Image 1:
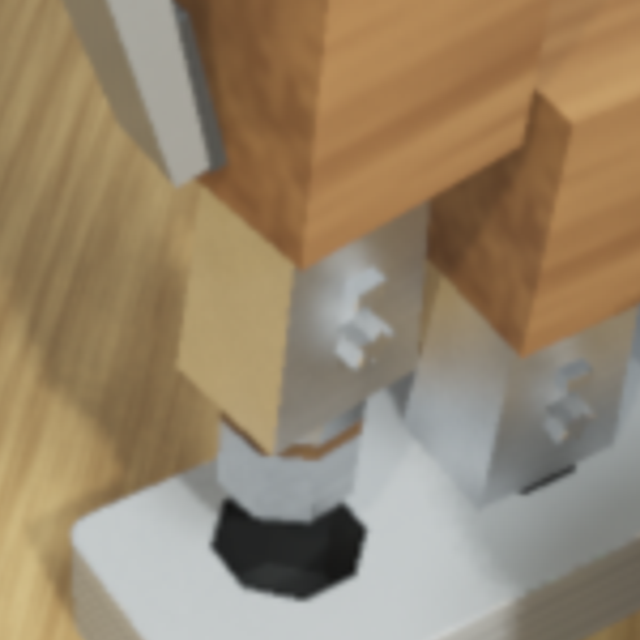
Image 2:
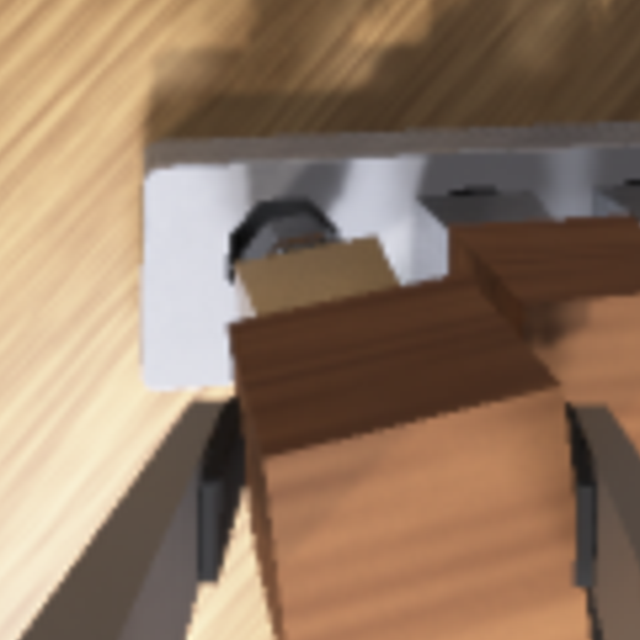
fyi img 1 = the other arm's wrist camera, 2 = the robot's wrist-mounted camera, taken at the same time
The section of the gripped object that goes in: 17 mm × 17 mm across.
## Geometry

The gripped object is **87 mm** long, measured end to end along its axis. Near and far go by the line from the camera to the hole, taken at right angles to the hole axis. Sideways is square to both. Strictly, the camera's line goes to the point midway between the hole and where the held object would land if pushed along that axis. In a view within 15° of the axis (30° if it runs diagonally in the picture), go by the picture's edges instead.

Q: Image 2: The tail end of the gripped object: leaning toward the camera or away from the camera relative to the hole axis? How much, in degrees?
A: 0 degrees
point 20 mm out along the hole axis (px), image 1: (299, 433)
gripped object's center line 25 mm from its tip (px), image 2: (319, 320)
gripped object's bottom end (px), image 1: (286, 469)
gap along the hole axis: 11.6 mm
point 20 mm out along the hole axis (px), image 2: (301, 292)
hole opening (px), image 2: (283, 253)
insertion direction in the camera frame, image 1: [-0.03, 0.55, 0.83]
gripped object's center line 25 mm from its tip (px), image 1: (301, 327)
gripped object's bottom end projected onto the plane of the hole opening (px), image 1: (280, 528)
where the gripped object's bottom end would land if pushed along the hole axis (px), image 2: (283, 243)
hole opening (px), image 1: (289, 538)
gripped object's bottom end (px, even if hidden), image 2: (293, 264)
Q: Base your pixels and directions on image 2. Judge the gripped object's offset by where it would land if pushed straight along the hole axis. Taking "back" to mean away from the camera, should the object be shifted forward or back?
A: back
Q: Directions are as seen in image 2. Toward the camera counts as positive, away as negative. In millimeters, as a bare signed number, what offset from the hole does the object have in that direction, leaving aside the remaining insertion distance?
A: 1.7
